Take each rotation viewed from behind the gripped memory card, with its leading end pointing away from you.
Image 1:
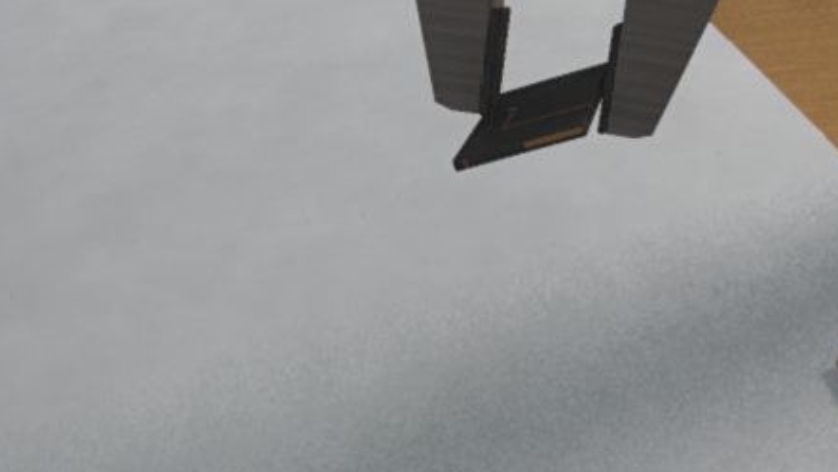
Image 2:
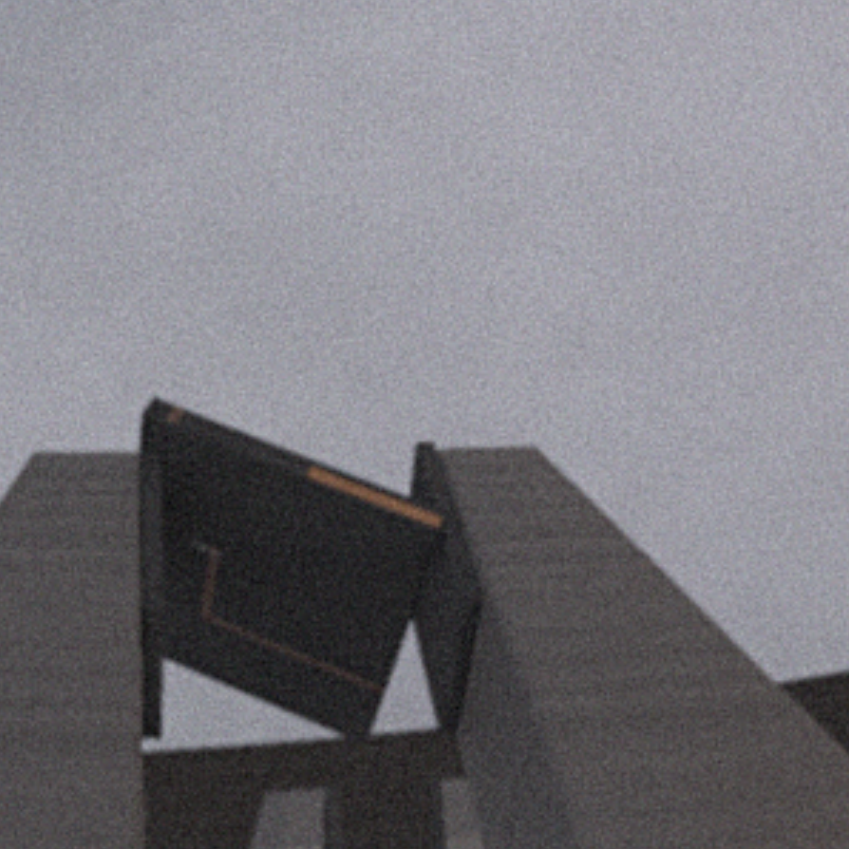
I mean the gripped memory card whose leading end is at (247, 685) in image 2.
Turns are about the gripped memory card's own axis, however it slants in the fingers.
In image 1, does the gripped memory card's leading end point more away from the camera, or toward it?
toward
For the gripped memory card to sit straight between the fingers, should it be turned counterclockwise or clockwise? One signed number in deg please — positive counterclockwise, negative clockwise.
+27
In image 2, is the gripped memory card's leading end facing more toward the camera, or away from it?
away
